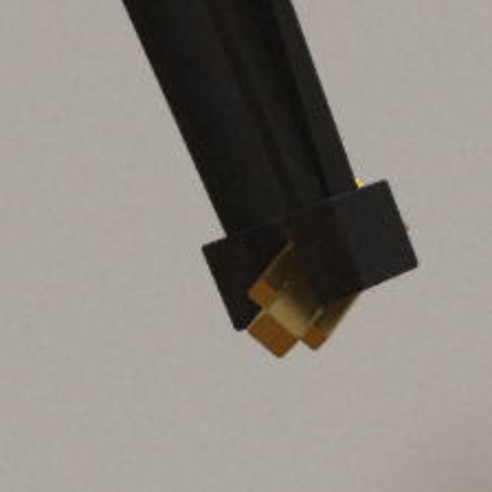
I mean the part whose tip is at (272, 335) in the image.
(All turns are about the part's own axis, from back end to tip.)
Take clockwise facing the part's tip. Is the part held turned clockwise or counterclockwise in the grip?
counterclockwise
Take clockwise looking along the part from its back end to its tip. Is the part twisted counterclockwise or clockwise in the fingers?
clockwise
